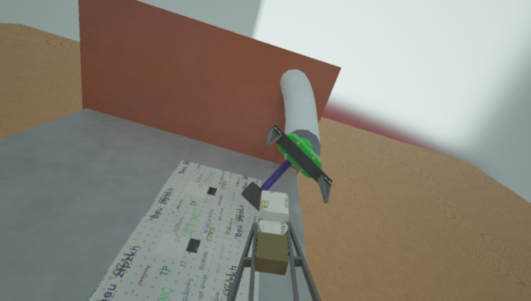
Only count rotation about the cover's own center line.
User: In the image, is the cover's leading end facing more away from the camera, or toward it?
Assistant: away

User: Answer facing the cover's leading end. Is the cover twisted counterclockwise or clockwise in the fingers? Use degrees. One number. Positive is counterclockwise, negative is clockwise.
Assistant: 8.9
